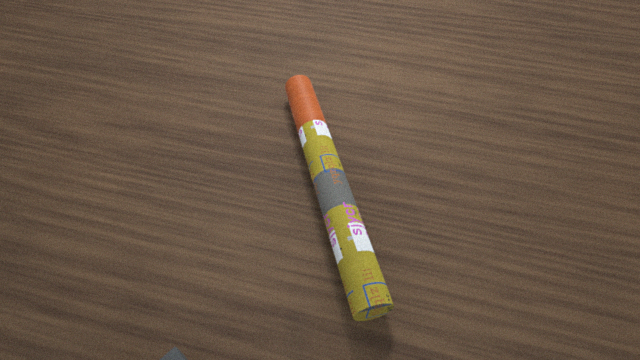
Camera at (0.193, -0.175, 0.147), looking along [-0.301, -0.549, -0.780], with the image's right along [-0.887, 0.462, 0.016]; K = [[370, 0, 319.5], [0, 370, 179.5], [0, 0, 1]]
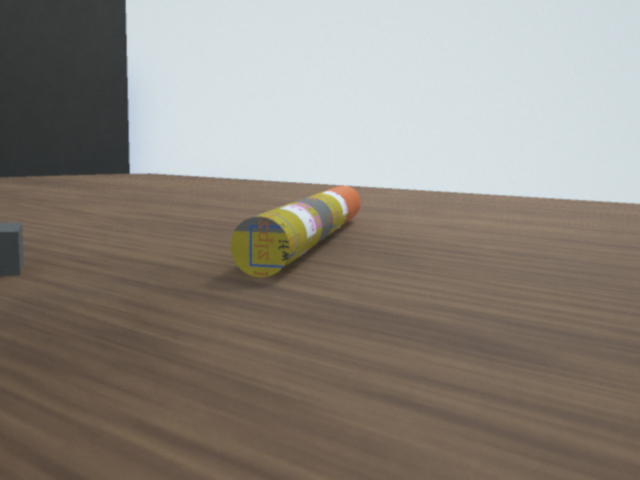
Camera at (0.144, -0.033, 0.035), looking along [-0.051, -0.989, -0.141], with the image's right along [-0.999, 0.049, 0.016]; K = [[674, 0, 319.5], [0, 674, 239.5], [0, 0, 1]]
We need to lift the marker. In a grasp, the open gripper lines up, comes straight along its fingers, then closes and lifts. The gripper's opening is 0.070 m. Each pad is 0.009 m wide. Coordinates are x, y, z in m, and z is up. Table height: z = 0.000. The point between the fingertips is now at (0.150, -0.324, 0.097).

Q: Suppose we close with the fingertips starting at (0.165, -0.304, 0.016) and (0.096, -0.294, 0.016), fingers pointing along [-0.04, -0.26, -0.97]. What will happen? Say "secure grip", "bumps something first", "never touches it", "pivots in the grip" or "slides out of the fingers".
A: slides out of the fingers
